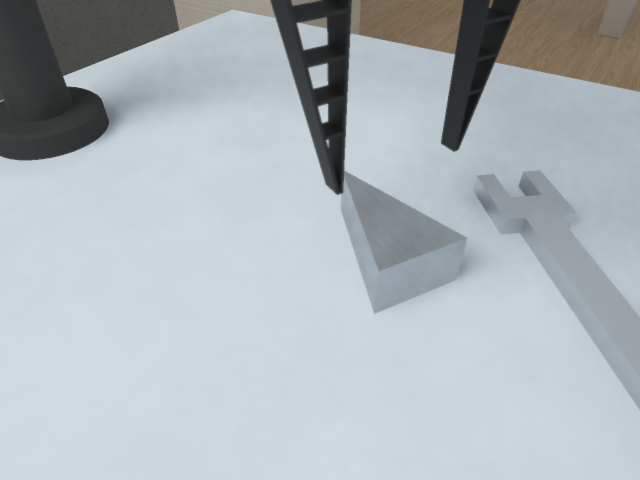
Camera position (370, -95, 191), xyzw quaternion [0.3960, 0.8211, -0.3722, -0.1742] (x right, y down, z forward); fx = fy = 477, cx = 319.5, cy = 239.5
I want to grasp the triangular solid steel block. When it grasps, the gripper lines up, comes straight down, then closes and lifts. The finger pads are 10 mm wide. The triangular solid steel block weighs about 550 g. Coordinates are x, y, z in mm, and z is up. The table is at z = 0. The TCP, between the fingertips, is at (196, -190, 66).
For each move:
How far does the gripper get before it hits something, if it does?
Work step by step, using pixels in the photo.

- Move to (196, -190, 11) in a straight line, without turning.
Path of the gripper's tip: (395, 166) to (385, 251)
Height above the table: 66 mm to 11 mm
Nothing is in the way.
Answer: All the way
